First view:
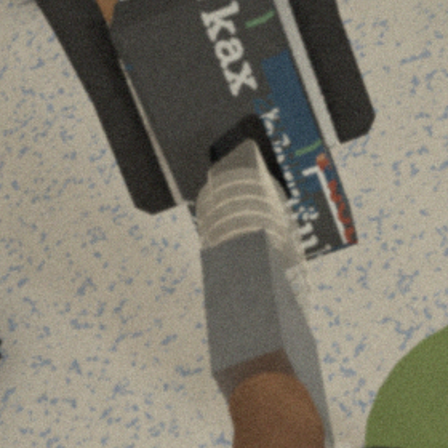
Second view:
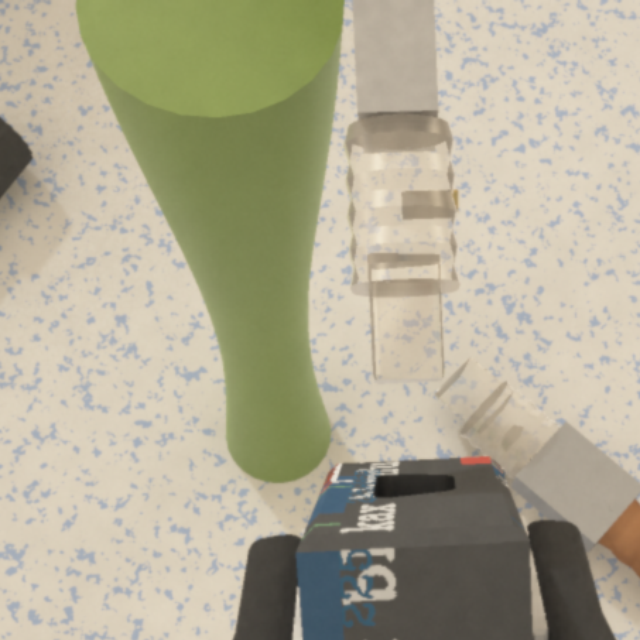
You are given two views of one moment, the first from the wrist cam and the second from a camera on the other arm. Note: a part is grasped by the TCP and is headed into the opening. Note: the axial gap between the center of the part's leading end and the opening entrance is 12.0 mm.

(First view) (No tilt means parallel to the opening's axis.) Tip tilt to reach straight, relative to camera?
8° away from the camera.
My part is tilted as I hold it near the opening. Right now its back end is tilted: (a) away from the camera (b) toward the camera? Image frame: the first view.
a
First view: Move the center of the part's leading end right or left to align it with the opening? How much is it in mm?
Right, 1 mm
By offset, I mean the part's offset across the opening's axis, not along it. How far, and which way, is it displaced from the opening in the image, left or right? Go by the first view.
1 mm left
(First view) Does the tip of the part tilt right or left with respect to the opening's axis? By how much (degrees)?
Left, 2°
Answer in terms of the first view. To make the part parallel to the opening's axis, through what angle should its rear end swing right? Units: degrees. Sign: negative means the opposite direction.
-2
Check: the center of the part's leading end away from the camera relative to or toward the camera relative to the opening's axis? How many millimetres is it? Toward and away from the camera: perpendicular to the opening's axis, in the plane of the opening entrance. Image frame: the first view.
Toward, 2 mm
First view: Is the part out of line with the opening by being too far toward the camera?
Yes
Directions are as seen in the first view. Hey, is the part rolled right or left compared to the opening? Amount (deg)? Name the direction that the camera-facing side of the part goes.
Left, 1°
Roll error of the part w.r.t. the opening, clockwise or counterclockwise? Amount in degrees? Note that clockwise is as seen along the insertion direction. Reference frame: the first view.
Counterclockwise, 1°
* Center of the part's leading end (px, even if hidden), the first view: (243, 184)
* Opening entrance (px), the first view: (247, 167)
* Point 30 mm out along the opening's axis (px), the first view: (254, 257)
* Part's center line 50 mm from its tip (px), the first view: (277, 419)
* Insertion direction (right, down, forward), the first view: [-0.09, -0.55, 0.83]
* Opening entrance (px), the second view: (414, 484)
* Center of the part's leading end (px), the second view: (409, 380)
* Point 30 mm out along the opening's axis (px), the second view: (401, 212)
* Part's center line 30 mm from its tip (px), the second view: (397, 101)
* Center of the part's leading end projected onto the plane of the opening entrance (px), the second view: (414, 488)
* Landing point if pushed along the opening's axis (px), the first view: (241, 152)
